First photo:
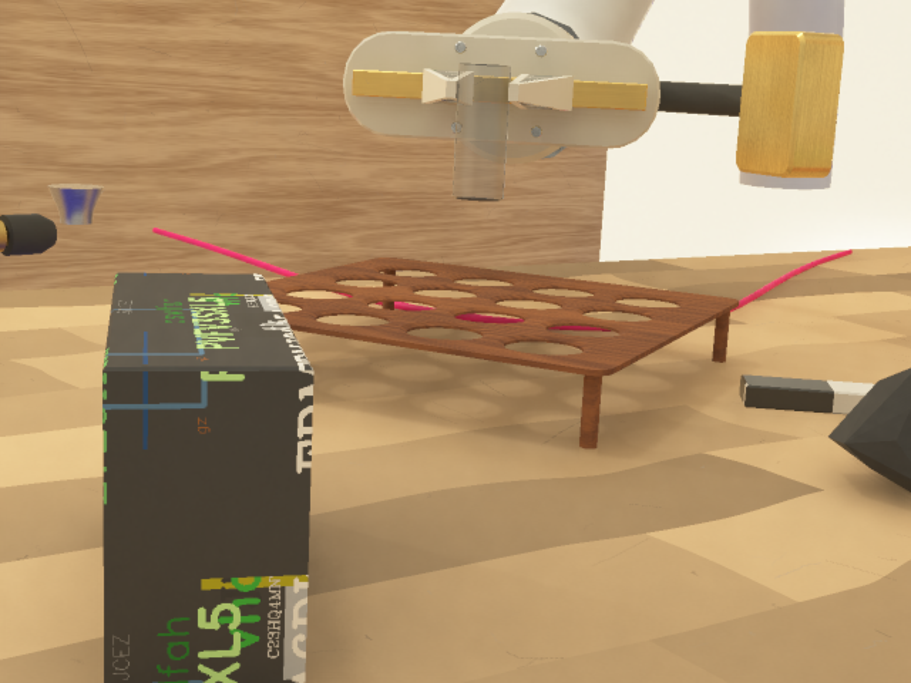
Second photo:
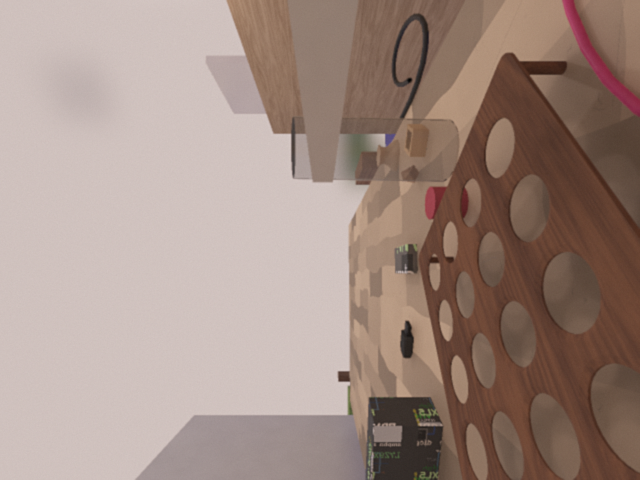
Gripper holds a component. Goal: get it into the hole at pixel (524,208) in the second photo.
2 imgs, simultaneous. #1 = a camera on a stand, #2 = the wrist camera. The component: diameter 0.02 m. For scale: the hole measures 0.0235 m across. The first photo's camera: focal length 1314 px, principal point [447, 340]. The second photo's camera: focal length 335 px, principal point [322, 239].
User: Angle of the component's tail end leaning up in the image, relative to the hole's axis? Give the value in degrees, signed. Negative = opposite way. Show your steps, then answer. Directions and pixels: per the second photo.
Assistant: Tip at [448, 151]
50 mm back along its center line: [297, 148]
If it were straight, that would be at [297, 151]
The difference has a component of 3.0 px up in the image
At about 3.12 px/mm, that's 3.0 / 3.12 = 1.0 mm
Its tail end leans asin(1.0 / 50) = 1° that way, so its tip points down in the image
So: 1

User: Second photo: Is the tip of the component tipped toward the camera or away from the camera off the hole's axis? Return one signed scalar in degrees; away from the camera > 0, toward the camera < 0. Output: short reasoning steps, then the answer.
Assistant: If it were straight, the component would be seen about 70° from end-on
It's seen about 70° from end-on
Its tail end leans 70 - 70 = 0°
So: 0

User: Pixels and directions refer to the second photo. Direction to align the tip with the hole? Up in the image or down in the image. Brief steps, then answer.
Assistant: Tip at [448, 151], hole at [524, 208]
Gap along the axis ≈ 28.7 mm
Pushed straight in, it lands at [534, 151]
Its miss has a component of 57.5 px up in the image
Scale that way ≈ 3.0 px/mm
Offset = 57.5 / 3.0 = 19.2 mm
So: Down

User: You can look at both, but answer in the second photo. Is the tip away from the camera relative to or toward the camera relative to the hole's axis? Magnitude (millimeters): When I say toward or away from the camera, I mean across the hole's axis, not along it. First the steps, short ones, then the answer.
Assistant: The second photo: tip at [448, 151], hole at [524, 208]
The first photo: tip at [477, 199], hole at [483, 280]
Let g be the gap along the axis, d the offset away from the second photo's camera, and s the offset downward in the second photo
s ≈ -19.1 mm
In the second photo it looks 22.6 mm out along the axis: 0.86 g + 0.51 d + 0.04 s = 22.6
In the first photo it looks -4.0 mm across the axis (right is positive): -0.94 d + 0.33 s = -4.0
Solving: g = 28.6 mm, d = -2.5 mm
So: 2.5 mm toward
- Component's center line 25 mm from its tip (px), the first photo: [481, 134]
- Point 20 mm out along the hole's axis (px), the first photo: [486, 227]
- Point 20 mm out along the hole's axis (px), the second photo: [466, 208]
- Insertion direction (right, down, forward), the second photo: [1.00, 0.00, 0.00]
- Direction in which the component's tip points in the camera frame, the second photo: [1.00, 0.02, 0.01]
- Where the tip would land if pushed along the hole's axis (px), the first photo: [473, 272]
